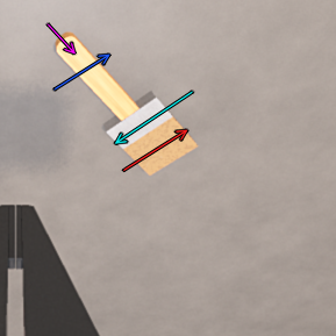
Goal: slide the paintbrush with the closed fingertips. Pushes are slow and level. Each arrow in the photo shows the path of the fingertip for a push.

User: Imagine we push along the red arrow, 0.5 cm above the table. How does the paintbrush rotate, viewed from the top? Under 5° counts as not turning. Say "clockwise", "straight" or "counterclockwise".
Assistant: counterclockwise
